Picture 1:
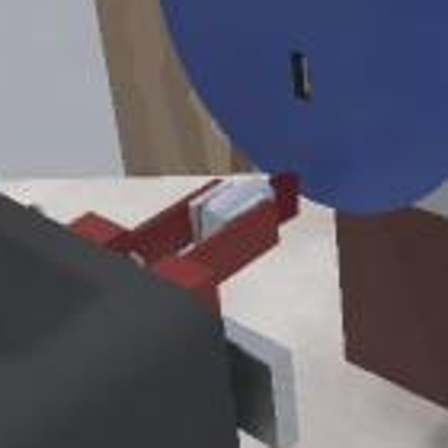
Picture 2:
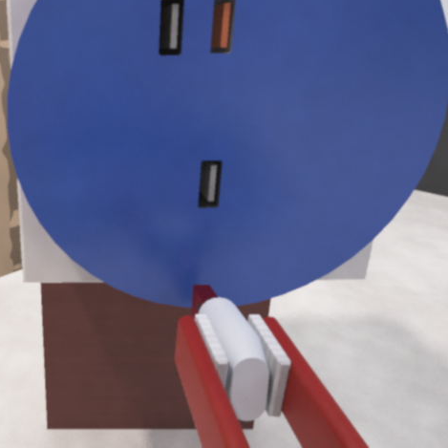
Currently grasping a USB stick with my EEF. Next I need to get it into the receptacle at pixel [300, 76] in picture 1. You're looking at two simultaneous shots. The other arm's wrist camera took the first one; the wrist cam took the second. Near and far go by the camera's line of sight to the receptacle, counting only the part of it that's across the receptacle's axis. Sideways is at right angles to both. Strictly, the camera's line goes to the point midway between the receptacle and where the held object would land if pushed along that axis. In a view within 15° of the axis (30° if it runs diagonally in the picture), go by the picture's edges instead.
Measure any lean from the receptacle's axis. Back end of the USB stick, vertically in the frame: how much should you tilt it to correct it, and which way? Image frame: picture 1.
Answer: 5°, down
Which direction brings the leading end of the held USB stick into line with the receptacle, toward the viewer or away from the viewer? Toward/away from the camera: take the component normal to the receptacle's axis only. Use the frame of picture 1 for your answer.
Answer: Toward
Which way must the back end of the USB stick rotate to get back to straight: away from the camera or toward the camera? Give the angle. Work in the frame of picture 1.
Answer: Away from the camera, 4°
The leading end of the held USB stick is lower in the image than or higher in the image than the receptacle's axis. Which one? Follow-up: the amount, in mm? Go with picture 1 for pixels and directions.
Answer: Lower, 24.7 mm
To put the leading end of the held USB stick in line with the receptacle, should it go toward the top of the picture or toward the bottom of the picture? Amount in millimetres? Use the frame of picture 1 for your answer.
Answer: Up, 24.7 mm
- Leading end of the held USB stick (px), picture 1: [293, 192]
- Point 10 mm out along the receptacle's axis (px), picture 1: [273, 91]
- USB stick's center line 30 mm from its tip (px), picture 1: [212, 233]
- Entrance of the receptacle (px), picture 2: [209, 184]
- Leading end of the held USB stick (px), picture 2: [200, 305]
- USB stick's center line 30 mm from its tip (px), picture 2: [248, 387]
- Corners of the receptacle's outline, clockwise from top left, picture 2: [201, 160], [222, 160], [218, 207], [197, 208]
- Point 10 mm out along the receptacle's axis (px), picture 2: [224, 199]
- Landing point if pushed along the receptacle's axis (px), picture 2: [194, 294]
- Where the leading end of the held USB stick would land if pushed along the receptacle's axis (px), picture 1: [305, 185]
